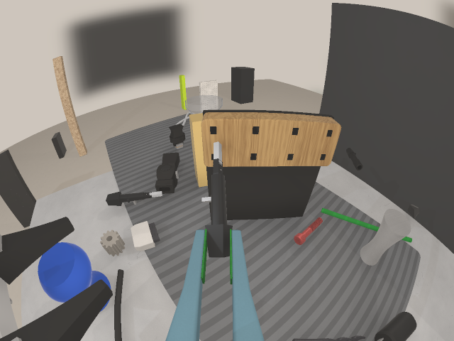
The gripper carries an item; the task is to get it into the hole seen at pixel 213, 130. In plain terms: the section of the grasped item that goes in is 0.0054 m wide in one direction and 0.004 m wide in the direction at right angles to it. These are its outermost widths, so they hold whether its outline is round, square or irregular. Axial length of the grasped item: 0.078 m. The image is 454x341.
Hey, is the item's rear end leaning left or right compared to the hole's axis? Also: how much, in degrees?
right, 4°

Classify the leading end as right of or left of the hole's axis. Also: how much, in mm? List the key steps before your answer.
Leading end at [217, 143], hole at [213, 130]
Gap along the axis ≈ 1.8 mm
Pushed straight in, it lands at [217, 142]
Its miss has a component of 5.4 px right
Scale that way ≈ 1.37 px/mm
Offset = 5.4 / 1.37 = 3.9 mm
Answer: right, 3.9 mm

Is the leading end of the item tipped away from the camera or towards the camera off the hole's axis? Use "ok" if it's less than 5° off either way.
towards

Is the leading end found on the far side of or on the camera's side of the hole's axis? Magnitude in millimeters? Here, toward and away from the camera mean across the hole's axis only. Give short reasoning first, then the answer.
Leading end at [217, 143], hole at [213, 130]
Gap along the axis ≈ 1.8 mm
Pushed straight in, it lands at [217, 142]
Its miss has a component of 11.7 px away from the camera
Scale that way ≈ 1.23 px/mm
Offset = 11.7 / 1.23 = 9.5 mm
Answer: far side, 9.5 mm

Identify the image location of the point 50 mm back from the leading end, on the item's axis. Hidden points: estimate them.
[218, 212]

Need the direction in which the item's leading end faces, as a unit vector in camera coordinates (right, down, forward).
[-0.03, -0.93, 0.35]

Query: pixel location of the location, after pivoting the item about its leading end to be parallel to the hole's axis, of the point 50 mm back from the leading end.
[215, 189]
